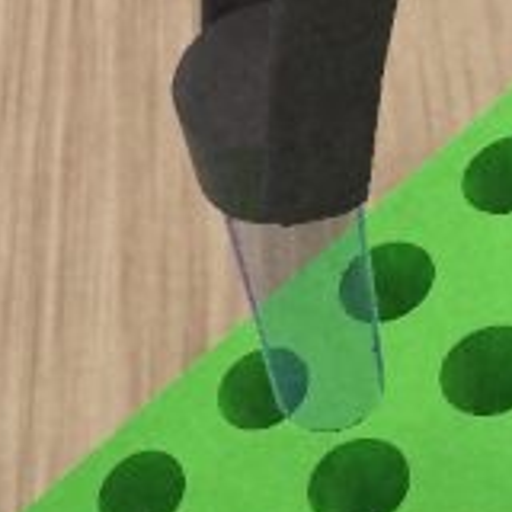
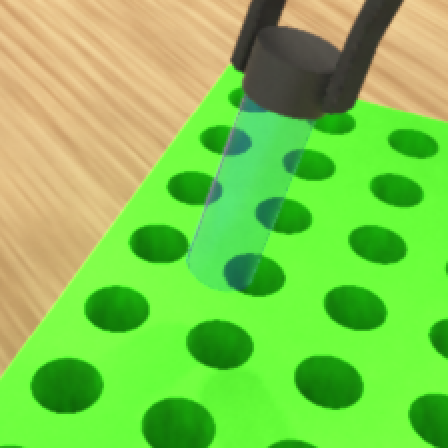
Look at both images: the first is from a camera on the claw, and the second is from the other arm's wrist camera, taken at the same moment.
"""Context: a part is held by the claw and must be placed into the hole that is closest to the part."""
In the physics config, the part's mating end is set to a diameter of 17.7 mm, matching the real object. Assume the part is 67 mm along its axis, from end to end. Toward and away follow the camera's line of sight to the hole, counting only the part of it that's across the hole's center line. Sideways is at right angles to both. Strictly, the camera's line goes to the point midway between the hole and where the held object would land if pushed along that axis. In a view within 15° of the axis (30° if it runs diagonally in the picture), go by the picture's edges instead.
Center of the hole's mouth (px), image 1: (357, 483)
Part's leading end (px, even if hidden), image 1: (330, 387)
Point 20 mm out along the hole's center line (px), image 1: (323, 424)
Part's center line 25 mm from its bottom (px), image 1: (311, 295)
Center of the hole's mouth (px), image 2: (219, 343)
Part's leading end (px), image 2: (218, 270)
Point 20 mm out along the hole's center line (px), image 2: (228, 288)
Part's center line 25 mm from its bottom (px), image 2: (247, 194)
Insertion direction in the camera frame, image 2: [-0.08, 0.83, 0.55]
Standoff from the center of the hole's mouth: 20.3 mm
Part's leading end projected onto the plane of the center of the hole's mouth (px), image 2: (210, 326)
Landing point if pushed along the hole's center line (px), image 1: (364, 449)
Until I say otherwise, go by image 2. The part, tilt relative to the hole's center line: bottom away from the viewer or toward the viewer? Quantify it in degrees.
5° toward
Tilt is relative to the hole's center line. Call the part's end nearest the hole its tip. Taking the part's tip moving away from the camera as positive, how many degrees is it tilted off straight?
-5°
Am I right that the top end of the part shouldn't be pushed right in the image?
Yes
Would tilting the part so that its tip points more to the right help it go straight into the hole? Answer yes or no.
yes
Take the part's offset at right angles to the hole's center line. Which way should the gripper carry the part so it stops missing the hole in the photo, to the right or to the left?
It should carry it to the right.
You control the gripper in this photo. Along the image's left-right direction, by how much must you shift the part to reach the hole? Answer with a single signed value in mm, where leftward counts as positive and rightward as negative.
-3.2 mm
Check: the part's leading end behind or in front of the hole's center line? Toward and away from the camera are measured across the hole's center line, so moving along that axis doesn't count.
Behind
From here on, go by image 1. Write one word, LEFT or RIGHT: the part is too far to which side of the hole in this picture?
RIGHT
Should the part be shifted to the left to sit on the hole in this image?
Yes
